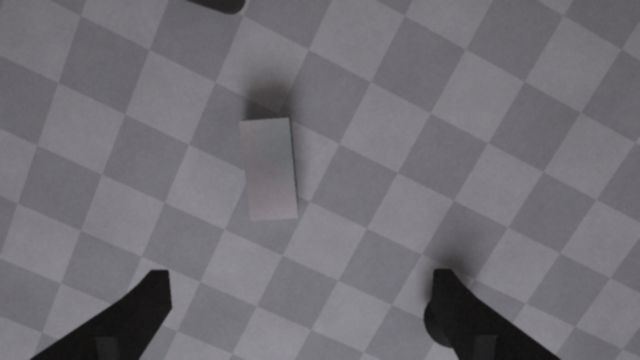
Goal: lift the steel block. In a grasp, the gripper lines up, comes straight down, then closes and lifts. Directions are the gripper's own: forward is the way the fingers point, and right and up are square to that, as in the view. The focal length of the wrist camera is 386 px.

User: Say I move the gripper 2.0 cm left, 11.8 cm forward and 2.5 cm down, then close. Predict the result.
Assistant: The fingers miss it, and close on air.

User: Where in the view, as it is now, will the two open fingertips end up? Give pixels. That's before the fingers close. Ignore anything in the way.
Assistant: (209, 231) and (341, 231)

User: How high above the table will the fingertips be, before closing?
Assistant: 0.9 cm
